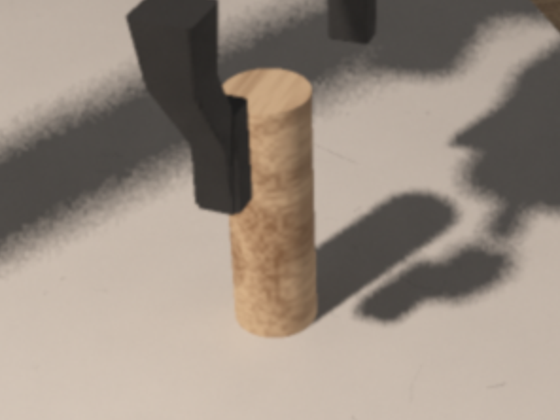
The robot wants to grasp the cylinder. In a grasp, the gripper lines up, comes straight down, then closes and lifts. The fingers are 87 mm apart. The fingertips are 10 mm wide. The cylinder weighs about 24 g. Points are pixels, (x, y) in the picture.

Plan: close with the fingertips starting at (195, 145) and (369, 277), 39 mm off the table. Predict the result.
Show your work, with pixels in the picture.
Way in: clear.
The fingers overlap it by 40 mm from their tips.
Width at the pads: 25 mm
Once gripped, the pads press on it head-on.
Weight: about 24 g
Center of mass: (271, 207), 2 mm horizontally from the middle of where it's gripped
The pads can hold that.
Answer: It's held firmly, and lifts cleanly.
